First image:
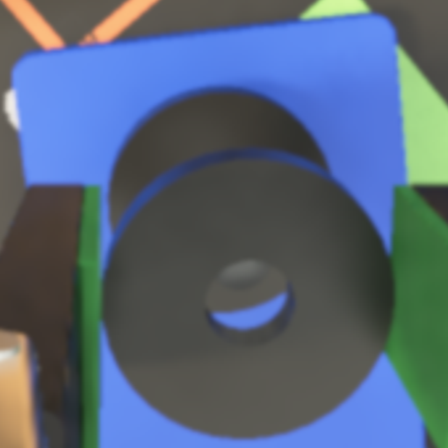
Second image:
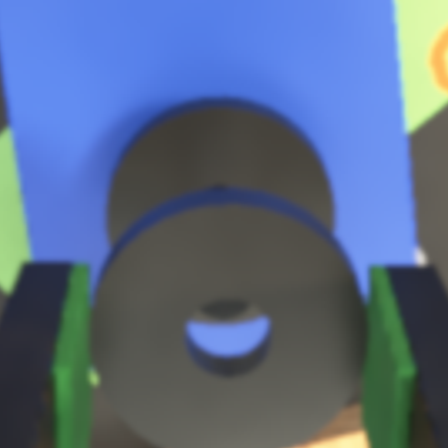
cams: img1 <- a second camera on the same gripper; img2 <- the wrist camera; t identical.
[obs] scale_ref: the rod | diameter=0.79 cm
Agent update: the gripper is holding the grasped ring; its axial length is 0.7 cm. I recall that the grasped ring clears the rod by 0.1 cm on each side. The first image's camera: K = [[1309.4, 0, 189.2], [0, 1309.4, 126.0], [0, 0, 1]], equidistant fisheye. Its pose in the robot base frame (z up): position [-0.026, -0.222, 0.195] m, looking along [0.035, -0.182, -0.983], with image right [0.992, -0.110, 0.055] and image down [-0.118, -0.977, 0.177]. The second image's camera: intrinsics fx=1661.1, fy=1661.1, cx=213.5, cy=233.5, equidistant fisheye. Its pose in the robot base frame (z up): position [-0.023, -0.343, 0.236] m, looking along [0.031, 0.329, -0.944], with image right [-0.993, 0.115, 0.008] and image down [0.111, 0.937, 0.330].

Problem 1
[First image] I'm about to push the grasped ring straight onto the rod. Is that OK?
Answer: Yes. It's lined up and straight, so guide it straight on.
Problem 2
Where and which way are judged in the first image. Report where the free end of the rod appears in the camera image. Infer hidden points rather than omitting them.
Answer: (240, 259)
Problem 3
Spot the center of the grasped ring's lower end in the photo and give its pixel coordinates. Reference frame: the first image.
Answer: (244, 287)
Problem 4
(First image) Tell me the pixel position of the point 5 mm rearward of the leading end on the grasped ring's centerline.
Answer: (248, 300)
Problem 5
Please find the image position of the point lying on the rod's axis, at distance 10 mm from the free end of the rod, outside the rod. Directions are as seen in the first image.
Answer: (248, 282)
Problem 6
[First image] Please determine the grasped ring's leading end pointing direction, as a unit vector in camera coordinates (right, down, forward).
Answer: [-0.06, -0.18, 0.98]
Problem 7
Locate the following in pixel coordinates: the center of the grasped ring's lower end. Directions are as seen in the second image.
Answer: (227, 317)
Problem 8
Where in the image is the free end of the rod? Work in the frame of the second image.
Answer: (223, 291)
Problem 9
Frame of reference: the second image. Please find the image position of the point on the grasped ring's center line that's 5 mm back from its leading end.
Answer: (228, 333)
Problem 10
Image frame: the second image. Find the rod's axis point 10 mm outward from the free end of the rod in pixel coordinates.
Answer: (224, 321)
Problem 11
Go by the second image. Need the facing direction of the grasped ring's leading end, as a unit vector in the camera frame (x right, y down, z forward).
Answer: [-0.01, -0.33, 0.94]
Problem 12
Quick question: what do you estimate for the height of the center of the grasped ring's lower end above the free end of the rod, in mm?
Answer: 10.0
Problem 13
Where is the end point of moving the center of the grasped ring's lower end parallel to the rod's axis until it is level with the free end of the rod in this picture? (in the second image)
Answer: (226, 287)
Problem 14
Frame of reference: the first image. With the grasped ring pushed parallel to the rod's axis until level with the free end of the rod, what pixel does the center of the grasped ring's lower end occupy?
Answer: (236, 263)
